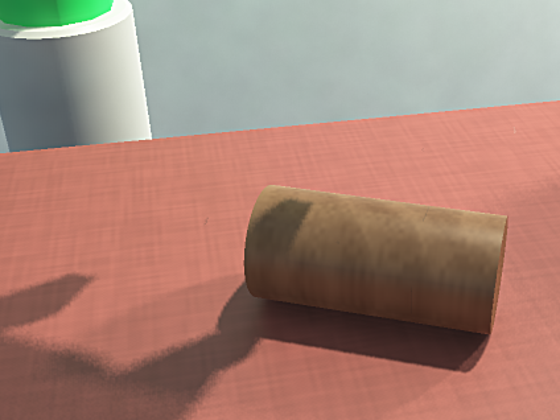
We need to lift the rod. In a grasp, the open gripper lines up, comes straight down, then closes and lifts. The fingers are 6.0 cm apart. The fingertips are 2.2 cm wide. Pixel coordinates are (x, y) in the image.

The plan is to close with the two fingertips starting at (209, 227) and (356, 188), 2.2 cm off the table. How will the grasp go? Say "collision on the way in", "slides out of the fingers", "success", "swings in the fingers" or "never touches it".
slides out of the fingers
